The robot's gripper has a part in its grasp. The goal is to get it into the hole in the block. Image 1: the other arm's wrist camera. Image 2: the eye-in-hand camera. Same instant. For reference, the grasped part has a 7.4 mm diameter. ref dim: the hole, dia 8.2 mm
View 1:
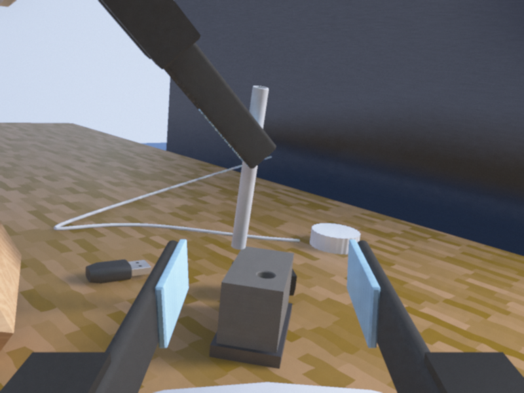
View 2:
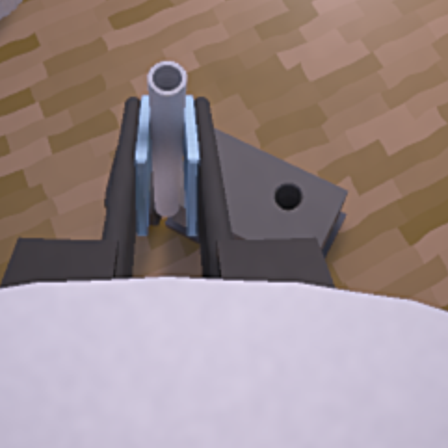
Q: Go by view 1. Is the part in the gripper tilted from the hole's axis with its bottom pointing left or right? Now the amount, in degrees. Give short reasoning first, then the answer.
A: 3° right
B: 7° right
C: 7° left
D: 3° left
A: Bottom at [238, 246]
50 mm back along its center line: [251, 154]
If it were straight, that would be at [247, 151]
The difference has a component of 4.8 px right
At about 2.03 px/mm, that's 4.8 / 2.03 = 2.4 mm
Its tail end leans asin(2.4 / 50) = 3° that way, so its bottom points left
=> D
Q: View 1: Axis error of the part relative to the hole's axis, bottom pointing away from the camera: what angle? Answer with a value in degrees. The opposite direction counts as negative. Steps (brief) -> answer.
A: If it were straight, the part would be seen about 71° from end-on
It's seen about 64° from end-on
Its tail end leans 71 - 64 = 7° toward the camera, so its bottom points away from the camera
=> 7
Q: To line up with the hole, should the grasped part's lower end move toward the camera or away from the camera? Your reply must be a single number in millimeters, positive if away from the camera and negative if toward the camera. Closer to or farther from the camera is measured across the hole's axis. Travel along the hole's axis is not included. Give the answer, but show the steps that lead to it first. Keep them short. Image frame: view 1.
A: View 1: bottom at [238, 246], hole at [266, 274]
View 2: bottom at [167, 205], hole at [288, 197]
Let g be the gap along the axis, d the offset away from view 1's camera, and s the offset to the right in view 1
s ≈ -14.7 mm
In view 1 it looks 13.0 mm out along the axis: 0.92 g + 0.38 d + 0.01 s = 13.0
In view 2 it looks -35.6 mm across the axis (right is positive): -0.98 d + 0.21 s = -35.6
Solving: g = 0.6 mm, d = 33.2 mm
=> -33.2
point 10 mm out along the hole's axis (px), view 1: [268, 254]
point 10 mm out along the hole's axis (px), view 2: [289, 186]
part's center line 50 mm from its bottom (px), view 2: [167, 143]
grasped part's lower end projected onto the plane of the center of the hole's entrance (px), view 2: [167, 205]
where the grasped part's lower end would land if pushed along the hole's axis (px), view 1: [238, 247]
